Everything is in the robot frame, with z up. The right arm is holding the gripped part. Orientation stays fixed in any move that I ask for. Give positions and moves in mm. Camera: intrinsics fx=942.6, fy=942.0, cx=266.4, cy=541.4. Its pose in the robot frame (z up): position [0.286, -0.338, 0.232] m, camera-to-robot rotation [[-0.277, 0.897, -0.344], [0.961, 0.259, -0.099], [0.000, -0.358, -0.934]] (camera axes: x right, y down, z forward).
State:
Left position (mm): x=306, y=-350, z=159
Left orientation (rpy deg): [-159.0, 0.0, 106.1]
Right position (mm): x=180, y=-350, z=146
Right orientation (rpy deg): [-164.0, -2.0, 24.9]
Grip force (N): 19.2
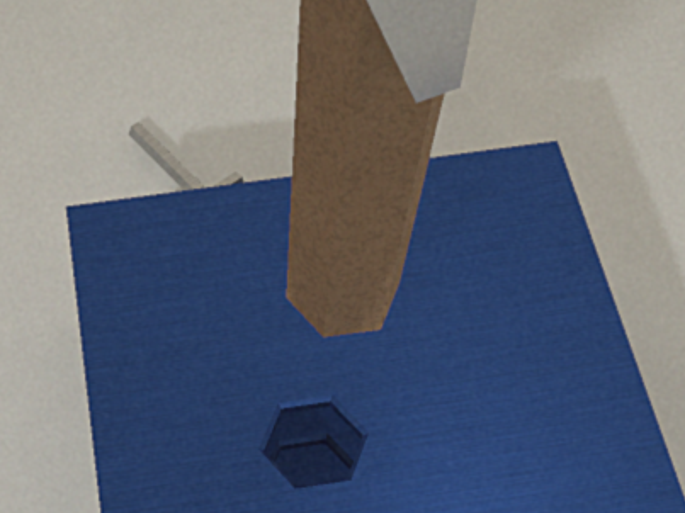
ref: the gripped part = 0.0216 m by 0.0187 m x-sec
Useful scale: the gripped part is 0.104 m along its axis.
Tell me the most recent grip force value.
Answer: 19.2 N
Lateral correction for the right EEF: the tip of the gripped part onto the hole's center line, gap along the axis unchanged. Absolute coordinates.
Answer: x=195, y=-350, z=146
